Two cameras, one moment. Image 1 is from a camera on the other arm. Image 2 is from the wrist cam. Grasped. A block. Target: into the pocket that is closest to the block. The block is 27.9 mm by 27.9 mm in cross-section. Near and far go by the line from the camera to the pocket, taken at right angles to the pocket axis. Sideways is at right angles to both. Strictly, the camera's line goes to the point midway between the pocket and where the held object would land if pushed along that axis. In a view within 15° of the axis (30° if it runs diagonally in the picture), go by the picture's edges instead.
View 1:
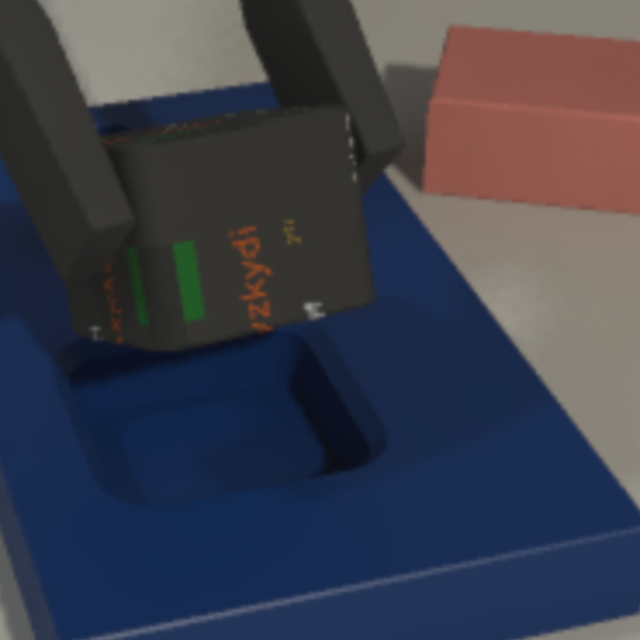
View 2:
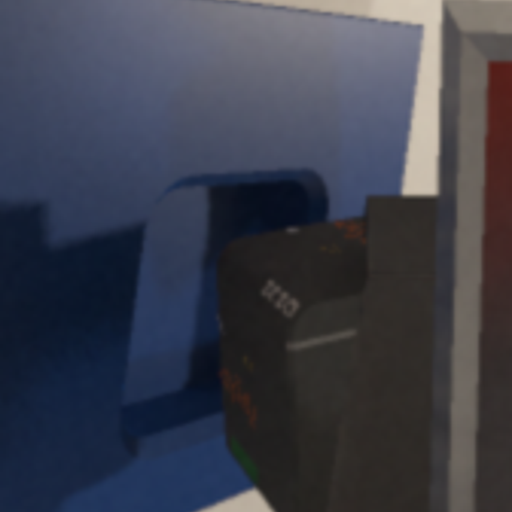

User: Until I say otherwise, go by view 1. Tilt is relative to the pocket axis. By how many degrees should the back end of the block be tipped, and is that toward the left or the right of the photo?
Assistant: 8.7°, toward the right.
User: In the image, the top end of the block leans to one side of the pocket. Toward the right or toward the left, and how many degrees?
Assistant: Toward the left, 8.7°
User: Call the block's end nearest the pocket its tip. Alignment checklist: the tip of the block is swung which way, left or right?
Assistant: right
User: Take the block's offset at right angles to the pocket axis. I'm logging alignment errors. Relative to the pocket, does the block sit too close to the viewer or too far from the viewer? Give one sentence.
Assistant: It sits too close to the viewer.
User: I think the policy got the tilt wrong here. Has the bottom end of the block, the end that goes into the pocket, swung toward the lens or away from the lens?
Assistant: toward
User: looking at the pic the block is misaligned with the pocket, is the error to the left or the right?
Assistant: to the right
